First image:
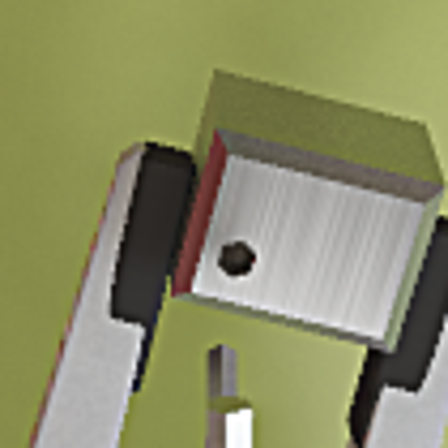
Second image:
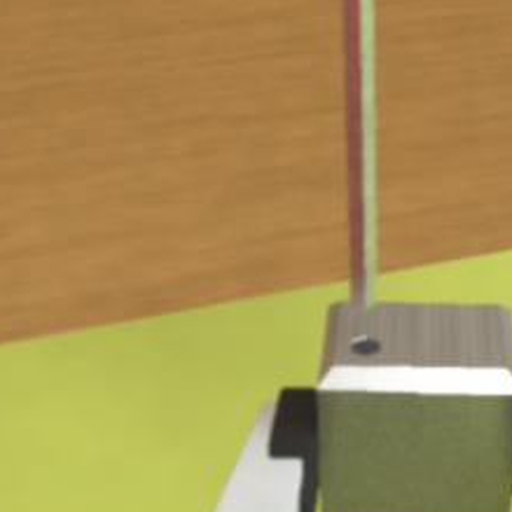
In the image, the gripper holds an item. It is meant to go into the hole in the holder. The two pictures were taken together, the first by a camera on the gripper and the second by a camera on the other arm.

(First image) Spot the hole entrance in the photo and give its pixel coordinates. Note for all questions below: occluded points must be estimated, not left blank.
(236, 259)

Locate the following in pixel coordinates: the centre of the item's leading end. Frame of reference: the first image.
(221, 357)

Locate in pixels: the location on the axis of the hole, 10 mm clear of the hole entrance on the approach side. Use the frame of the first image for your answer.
(238, 295)

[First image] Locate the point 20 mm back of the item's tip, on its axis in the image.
(221, 440)

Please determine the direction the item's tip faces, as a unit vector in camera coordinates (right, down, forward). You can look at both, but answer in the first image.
[0.01, -0.43, 0.90]

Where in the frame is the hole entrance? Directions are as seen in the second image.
(365, 346)

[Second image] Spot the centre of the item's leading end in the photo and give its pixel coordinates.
(363, 302)

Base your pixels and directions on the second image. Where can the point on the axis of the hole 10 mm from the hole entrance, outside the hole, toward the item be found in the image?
(365, 275)

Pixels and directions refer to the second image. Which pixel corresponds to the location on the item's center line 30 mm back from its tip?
(358, 37)

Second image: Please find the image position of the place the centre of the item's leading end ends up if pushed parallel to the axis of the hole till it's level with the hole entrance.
(363, 377)

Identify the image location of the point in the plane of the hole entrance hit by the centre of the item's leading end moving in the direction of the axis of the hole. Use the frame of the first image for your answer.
(220, 318)

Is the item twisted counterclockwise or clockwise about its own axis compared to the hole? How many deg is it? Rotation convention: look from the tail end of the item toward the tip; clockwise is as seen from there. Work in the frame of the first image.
Hard to tell from this view: somewhere between 0° and 33° counterclockwise. I'd look again from closer, or from another side.

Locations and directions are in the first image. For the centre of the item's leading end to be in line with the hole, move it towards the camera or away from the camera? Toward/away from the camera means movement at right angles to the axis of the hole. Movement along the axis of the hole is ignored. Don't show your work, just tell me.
Towards

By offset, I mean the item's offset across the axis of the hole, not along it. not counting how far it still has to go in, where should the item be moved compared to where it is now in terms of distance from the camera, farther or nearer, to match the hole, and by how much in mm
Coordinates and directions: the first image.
nearer, 6 mm

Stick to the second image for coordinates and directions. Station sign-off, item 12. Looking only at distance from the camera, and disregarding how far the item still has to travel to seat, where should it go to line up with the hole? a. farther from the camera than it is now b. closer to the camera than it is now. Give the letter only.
a

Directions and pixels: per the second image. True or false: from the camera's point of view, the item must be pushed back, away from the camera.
True
